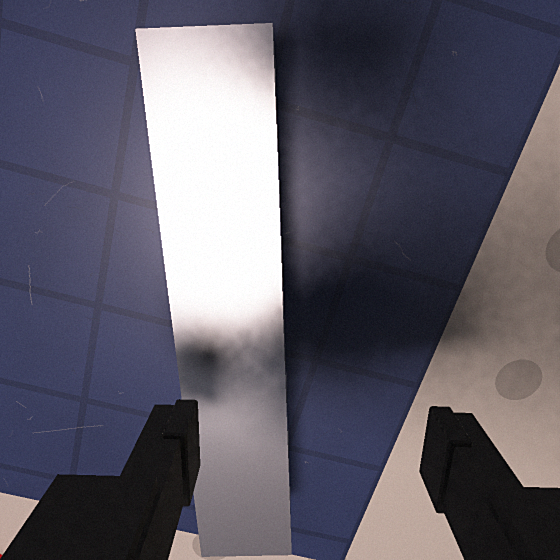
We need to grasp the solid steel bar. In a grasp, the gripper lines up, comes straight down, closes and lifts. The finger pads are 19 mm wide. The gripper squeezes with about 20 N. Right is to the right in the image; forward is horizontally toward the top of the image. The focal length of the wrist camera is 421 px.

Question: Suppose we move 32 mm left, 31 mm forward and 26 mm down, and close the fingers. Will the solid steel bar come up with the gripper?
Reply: No

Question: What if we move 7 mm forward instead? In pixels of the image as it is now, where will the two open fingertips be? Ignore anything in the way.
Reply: (198, 413) and (426, 419)

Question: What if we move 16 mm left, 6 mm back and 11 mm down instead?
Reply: (154, 427) and (357, 433)

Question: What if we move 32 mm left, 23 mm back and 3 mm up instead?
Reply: (92, 508) and (308, 514)

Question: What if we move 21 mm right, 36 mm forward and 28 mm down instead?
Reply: (278, 278) and (476, 283)

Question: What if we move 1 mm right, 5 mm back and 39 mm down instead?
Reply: (223, 375) and (391, 380)

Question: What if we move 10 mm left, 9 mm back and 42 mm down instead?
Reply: (195, 378) and (359, 383)

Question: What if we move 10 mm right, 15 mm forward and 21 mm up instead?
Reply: (221, 439) and (505, 447)
